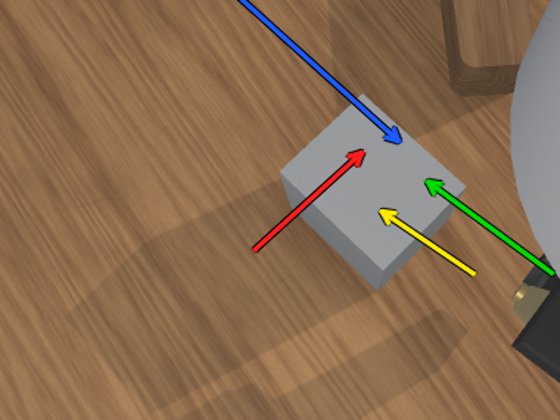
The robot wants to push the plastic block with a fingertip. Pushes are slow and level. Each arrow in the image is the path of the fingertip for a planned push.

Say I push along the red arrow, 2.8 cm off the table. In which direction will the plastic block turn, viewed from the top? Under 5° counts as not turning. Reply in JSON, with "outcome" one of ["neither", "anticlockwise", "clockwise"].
{"outcome": "clockwise"}
